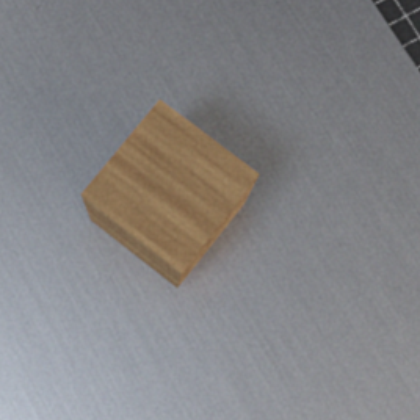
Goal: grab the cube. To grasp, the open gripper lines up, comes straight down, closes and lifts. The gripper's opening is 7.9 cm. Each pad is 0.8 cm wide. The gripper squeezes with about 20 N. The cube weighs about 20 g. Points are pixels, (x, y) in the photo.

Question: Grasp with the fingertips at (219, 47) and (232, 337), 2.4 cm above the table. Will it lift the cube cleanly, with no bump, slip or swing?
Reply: No
